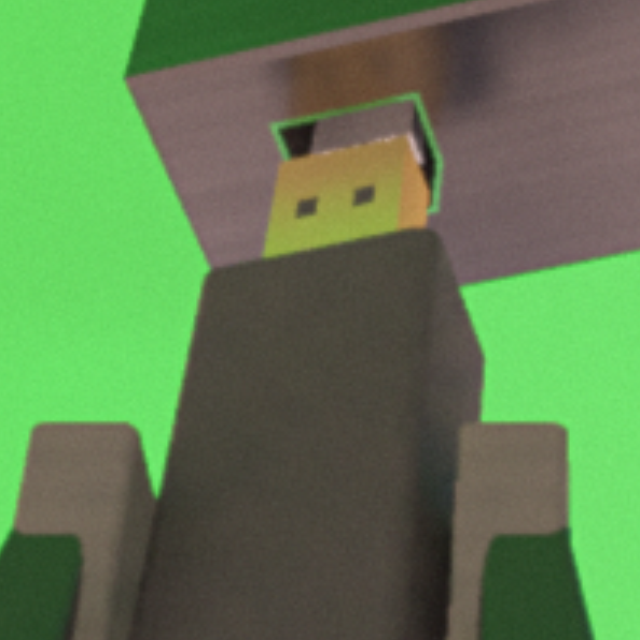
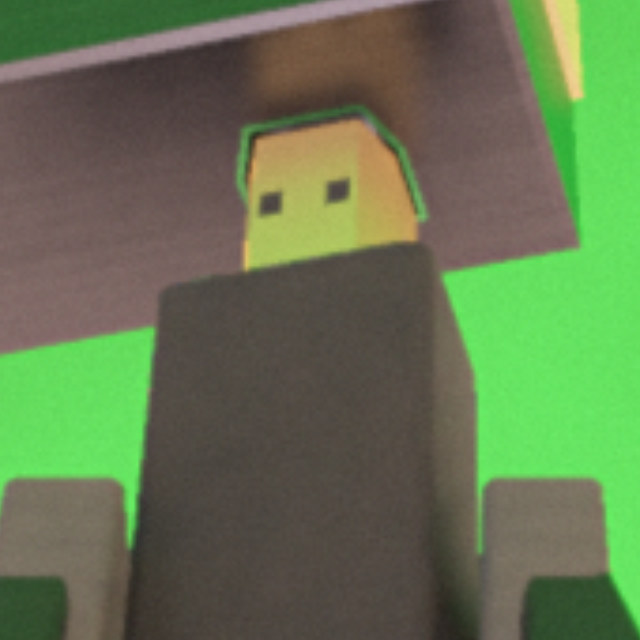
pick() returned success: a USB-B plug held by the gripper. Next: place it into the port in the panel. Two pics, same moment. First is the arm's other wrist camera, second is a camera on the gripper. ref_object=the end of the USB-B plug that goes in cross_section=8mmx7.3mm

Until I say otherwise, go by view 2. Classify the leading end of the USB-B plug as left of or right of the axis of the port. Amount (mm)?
right, 0.1 mm
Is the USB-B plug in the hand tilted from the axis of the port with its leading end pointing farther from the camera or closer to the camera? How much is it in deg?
0°
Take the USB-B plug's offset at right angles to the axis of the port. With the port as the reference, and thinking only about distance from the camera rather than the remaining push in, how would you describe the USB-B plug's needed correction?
Further from the camera
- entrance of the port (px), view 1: [365, 165]
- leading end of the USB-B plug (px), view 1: [362, 194]
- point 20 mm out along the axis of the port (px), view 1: [338, 372]
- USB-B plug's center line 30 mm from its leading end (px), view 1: [318, 529]
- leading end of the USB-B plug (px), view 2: [326, 177]
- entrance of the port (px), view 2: [324, 175]
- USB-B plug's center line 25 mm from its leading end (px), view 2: [311, 526]
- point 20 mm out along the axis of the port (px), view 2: [312, 444]
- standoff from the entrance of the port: 1.5 mm
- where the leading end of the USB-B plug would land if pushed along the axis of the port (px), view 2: [326, 159]
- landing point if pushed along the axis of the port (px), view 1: [364, 180]
